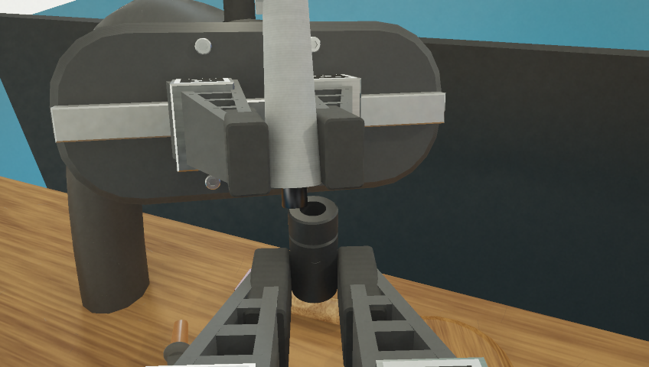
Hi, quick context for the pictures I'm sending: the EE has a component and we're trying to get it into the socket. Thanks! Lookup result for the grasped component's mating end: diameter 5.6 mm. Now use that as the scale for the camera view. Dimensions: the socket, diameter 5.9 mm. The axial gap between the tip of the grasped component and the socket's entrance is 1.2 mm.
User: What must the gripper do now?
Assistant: Swing the component's back end 24° towards the camera, pivoting on its leading end. Shift the component 3.9 mm right and 0.7 mm away from the camera. Then push it straight in.
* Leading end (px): [295, 206]
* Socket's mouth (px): [312, 208]
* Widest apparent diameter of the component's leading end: 25 px
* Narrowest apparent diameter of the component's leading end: 4 px
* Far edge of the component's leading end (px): [295, 204]
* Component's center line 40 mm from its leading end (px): [286, 18]
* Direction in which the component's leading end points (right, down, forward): [0.04, 0.99, 0.13]
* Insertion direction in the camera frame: [0.01, 0.85, 0.52]
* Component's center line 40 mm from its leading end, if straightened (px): [287, 22]
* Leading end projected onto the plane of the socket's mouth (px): [295, 210]
